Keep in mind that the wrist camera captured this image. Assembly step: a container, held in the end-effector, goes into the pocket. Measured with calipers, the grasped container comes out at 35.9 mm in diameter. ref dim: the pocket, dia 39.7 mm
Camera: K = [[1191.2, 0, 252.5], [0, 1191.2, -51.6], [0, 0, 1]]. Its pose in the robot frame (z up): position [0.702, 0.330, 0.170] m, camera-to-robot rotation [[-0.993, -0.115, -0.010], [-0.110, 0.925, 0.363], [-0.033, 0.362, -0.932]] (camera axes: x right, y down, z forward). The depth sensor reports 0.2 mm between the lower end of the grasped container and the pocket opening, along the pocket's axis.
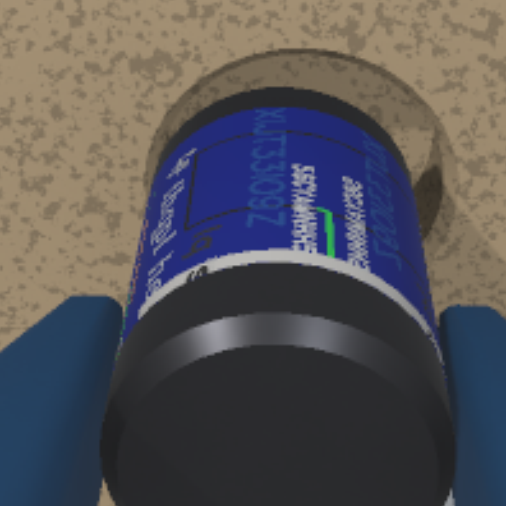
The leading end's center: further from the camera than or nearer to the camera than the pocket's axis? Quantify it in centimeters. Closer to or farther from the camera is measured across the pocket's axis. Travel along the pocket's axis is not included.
0.09 cm further
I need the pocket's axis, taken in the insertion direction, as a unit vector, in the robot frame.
[0.00, 0.00, -1.00]
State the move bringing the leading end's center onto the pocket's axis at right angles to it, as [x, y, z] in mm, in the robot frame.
[-2.4, -1.2, 0.0]
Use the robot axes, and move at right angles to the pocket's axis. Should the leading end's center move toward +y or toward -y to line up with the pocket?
-y
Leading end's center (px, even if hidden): (281, 195)
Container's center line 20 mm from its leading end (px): (280, 286)
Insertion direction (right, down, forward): [0.03, -0.36, 0.93]
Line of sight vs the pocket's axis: 33 degrees
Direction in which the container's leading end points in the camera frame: [0.03, -0.36, 0.93]
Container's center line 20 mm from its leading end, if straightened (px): (280, 286)
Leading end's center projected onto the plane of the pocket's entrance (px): (282, 195)
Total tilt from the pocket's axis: 0 degrees
